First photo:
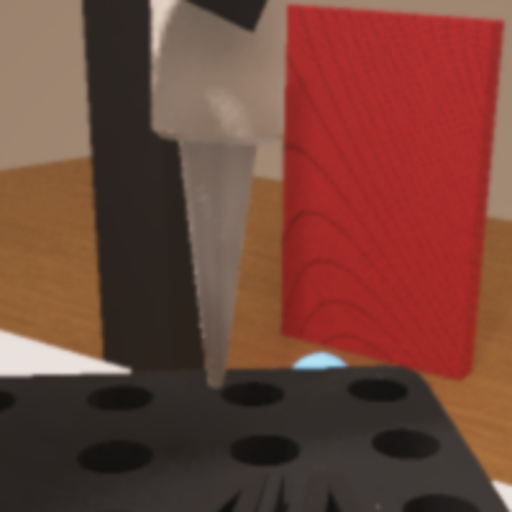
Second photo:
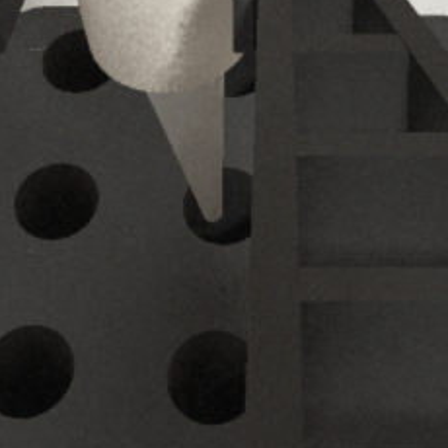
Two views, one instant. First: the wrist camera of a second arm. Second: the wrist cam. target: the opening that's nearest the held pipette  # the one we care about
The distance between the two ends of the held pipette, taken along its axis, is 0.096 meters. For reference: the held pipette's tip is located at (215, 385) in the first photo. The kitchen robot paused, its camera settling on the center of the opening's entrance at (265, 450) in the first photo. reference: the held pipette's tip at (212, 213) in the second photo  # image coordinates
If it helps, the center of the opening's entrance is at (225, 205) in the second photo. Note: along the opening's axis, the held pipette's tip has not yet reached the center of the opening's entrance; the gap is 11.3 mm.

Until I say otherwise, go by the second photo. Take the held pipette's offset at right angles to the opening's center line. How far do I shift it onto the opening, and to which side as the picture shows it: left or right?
2 mm to the right
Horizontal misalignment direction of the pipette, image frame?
left
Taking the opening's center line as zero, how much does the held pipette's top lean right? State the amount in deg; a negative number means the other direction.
-4.7
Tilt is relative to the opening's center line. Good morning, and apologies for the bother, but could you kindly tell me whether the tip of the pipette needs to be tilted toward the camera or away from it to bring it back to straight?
Away
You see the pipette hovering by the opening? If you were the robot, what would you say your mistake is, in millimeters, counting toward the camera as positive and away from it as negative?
+8 mm
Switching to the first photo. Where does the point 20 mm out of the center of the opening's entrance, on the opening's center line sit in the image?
(265, 333)
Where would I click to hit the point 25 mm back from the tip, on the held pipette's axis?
(217, 226)
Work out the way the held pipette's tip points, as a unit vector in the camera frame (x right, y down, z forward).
[-0.06, 0.95, 0.30]
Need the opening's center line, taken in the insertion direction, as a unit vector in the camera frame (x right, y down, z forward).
[-0.05, 0.92, 0.39]
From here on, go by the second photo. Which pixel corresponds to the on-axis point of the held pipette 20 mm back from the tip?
(193, 121)
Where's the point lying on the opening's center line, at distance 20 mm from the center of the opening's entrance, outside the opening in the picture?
(221, 123)
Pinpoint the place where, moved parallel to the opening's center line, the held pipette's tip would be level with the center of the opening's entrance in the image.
(215, 257)
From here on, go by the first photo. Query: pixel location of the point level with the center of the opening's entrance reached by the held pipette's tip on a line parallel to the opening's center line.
(216, 449)
